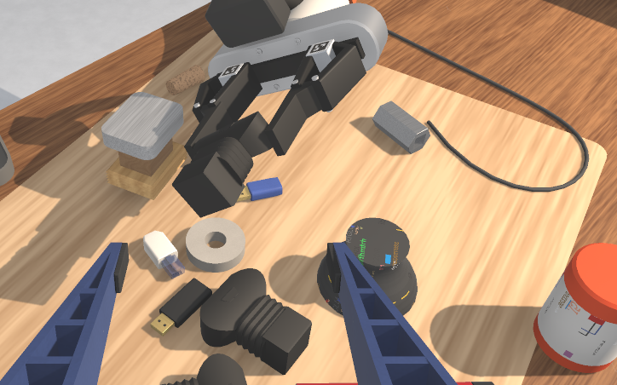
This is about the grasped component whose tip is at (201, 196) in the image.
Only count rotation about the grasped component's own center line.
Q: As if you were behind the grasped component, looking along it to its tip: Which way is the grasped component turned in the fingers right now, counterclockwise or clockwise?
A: Clockwise
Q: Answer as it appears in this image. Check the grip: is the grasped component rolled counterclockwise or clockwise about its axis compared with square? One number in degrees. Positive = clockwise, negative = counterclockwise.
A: -12.1
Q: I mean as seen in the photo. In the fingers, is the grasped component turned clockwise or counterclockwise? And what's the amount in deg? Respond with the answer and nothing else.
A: Counterclockwise, 12.1°
